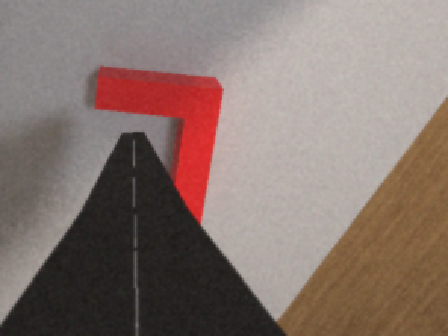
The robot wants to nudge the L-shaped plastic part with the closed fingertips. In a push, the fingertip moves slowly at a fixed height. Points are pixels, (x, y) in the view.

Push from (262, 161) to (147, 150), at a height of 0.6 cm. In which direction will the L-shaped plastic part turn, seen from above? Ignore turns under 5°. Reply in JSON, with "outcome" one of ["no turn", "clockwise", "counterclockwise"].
{"outcome": "clockwise"}
